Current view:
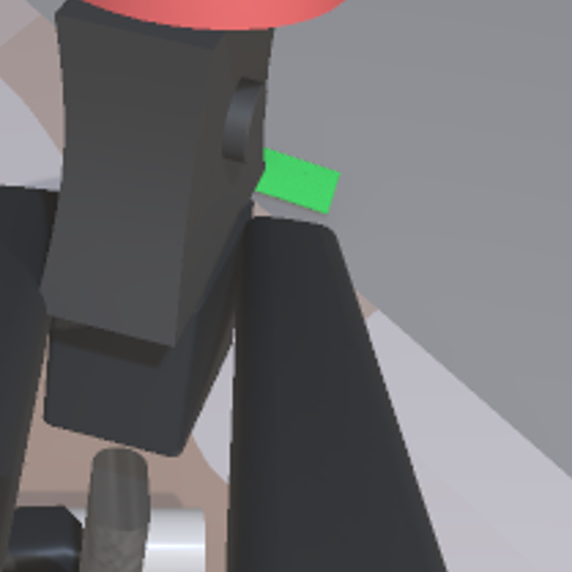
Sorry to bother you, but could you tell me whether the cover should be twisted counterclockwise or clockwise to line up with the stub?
Counterclockwise
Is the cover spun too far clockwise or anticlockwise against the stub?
clockwise
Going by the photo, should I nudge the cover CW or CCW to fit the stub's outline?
Nudge it 20° CCW.
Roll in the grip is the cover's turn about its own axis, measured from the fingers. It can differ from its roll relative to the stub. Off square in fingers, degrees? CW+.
+13°
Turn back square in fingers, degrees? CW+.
-13°
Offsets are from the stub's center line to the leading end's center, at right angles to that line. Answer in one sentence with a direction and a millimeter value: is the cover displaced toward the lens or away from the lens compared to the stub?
It is displaced 1.4 mm away from the lens.
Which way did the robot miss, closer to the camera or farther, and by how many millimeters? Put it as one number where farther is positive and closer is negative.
+1.4 mm
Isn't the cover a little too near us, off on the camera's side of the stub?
No
